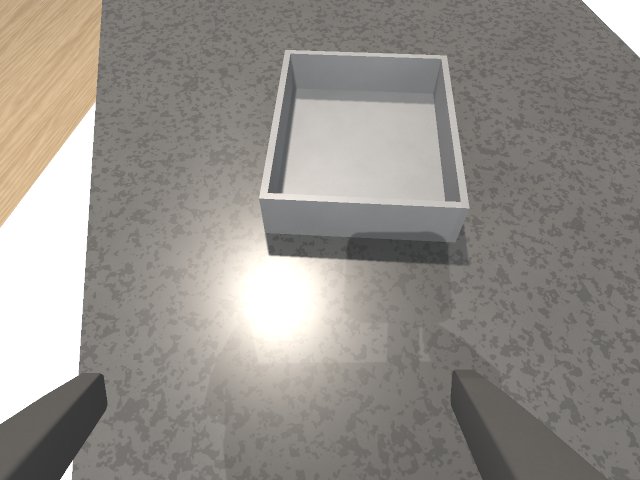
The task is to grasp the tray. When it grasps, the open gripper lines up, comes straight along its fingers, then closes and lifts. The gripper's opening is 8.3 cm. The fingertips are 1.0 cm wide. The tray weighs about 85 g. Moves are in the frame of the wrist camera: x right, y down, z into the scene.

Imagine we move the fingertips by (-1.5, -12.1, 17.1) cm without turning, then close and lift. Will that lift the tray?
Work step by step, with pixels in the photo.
Open fingertips: (210, 99) and (347, 98)
Their height above the table: 3.6 cm
Way in: clear.
Between the pads: nothing. They close 0.1 cm to the side of it.
Answer: No

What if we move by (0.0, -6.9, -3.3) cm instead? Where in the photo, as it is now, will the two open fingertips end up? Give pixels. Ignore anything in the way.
(18, 45) and (504, 41)

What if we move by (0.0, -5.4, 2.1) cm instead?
(138, 177) and (430, 174)

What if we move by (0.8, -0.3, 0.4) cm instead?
(145, 371) and (478, 368)

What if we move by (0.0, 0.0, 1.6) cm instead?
(132, 370) and (434, 367)
